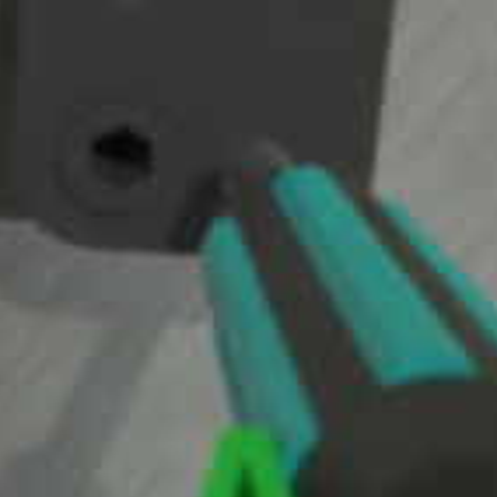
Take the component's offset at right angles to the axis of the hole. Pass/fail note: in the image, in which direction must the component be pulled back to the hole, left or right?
Left

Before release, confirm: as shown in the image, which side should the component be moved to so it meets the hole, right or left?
Left

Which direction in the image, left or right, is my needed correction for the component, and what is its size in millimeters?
Left, 15.8 mm

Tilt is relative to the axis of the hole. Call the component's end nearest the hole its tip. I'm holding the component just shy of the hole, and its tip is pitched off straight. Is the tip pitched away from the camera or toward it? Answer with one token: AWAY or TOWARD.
AWAY

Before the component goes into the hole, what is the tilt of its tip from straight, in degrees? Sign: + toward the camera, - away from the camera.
-14°
